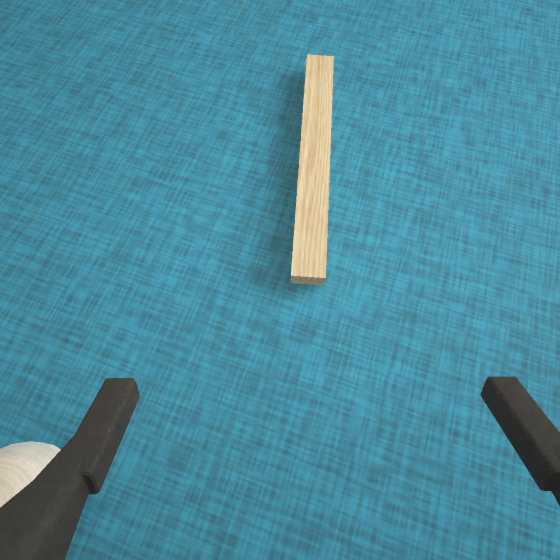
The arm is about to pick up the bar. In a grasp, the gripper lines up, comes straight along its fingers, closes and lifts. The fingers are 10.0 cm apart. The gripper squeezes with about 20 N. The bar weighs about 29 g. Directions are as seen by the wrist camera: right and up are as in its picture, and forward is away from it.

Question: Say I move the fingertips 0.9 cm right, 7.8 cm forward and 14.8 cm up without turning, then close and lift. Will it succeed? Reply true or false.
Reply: false

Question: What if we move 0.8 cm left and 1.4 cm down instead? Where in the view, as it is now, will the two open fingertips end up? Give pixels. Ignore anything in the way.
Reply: (111, 435) and (455, 433)

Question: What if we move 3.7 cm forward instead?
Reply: (175, 359) and (430, 358)
